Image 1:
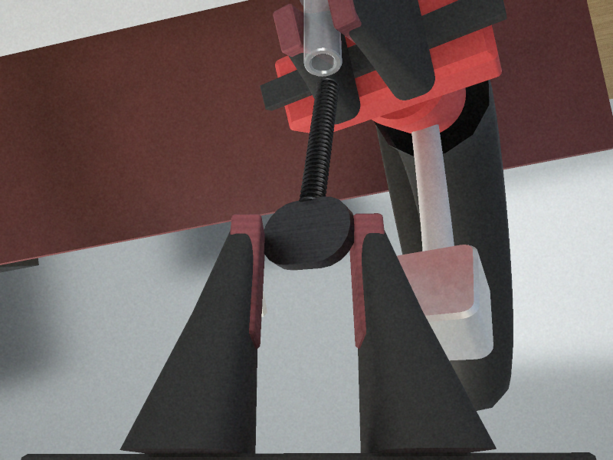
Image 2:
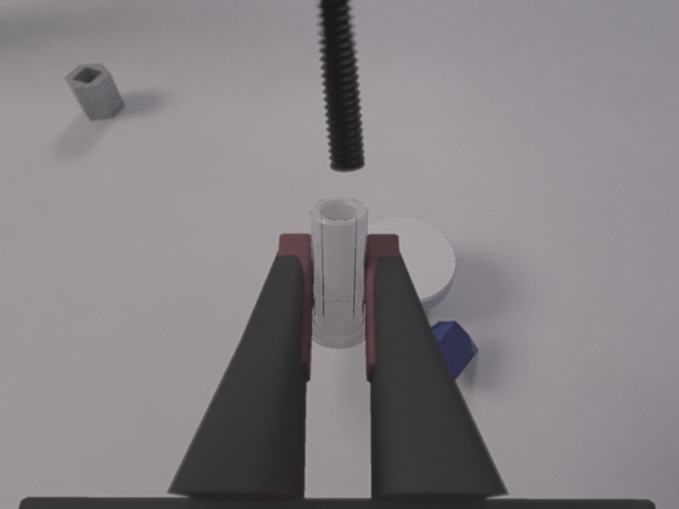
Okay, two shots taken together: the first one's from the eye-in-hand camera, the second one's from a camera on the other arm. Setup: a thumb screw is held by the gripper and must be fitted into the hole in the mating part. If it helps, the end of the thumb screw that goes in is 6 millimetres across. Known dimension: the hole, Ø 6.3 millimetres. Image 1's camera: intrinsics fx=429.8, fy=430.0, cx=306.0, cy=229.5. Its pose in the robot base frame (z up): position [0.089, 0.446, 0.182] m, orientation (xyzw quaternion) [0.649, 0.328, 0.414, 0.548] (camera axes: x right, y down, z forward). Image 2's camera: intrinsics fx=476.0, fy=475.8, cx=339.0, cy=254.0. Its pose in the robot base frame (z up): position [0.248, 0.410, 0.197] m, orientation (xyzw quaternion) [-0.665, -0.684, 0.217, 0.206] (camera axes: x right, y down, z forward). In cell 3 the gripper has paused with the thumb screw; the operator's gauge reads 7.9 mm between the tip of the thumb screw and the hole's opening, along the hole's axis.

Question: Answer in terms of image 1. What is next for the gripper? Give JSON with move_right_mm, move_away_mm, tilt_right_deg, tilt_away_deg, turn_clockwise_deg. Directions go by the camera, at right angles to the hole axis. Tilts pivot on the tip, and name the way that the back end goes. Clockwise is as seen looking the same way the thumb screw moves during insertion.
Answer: {"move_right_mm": -1.2, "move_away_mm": 0.8, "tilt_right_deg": 7, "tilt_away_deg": 2, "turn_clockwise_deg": 0}
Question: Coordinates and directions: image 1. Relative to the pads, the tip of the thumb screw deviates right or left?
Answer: right
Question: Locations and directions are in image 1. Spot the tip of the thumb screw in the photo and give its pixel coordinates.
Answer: (328, 85)
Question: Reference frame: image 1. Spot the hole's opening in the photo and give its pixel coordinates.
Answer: (322, 63)
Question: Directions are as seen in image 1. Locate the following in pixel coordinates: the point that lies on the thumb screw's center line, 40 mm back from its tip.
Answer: (308, 225)
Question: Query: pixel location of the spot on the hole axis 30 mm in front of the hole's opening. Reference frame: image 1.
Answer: (325, 161)
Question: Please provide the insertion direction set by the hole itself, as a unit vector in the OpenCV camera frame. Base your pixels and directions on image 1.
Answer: [0.00, -0.92, 0.38]
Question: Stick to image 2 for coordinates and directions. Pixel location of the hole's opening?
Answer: (339, 209)
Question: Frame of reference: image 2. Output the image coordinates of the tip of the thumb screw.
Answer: (347, 166)
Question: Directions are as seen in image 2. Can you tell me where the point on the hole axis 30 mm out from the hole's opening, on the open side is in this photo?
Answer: (340, 18)
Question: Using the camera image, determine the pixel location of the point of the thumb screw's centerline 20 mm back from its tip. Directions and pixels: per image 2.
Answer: (336, 34)
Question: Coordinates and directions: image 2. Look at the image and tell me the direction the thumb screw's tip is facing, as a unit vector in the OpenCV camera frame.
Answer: [0.09, 0.88, 0.47]
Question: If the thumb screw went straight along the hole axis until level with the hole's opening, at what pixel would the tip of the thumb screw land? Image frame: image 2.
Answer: (347, 209)
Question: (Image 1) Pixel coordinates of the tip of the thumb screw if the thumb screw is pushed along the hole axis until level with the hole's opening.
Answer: (327, 61)
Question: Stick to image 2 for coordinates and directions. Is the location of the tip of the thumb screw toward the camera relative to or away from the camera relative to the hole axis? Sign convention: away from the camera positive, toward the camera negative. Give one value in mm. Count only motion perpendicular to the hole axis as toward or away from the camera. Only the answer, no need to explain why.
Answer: 0
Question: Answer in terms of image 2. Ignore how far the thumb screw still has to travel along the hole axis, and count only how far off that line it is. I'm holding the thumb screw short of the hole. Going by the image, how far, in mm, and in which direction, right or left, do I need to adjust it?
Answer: 1 mm, left
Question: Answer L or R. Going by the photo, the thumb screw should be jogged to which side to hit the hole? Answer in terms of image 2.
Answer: L
